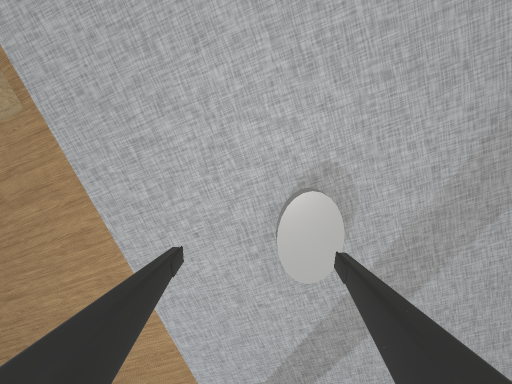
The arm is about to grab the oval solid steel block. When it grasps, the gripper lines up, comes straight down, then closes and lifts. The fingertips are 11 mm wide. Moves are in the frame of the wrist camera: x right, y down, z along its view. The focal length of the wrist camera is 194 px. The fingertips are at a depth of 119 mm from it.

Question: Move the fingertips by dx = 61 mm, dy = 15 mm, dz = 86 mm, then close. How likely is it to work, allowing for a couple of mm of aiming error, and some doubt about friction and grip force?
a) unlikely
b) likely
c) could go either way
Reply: c

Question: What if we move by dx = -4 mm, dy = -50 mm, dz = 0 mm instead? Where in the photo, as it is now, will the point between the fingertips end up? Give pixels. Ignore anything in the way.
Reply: (252, 175)

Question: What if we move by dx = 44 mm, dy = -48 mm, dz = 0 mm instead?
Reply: (330, 178)
